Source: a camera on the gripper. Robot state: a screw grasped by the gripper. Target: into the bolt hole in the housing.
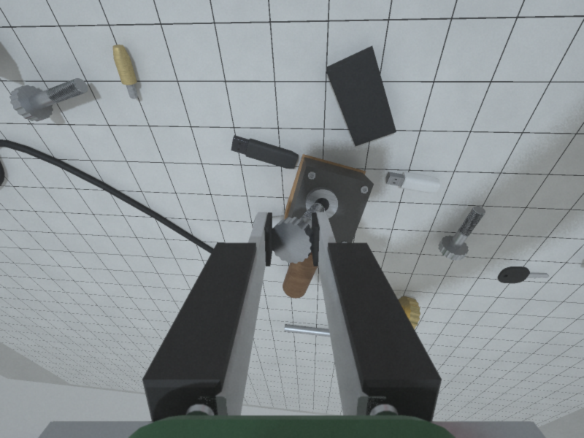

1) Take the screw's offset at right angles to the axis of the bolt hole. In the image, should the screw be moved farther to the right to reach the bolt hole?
Yes
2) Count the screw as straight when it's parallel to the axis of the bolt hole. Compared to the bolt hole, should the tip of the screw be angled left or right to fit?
Left.
